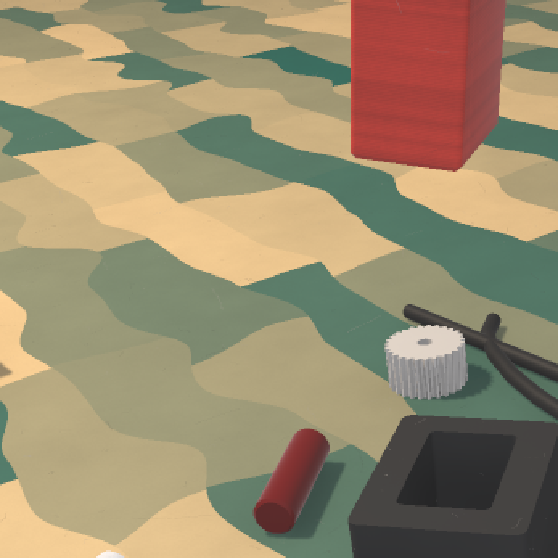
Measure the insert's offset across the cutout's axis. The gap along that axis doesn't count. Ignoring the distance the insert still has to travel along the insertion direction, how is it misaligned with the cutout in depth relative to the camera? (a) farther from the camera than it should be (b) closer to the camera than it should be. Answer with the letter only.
b
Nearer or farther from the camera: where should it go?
farther
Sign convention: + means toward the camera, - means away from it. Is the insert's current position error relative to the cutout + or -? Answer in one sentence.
The error is +.
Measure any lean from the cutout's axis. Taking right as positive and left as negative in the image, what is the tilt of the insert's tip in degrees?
-7°
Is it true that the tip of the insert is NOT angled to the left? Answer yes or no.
no
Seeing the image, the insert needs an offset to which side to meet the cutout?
The right
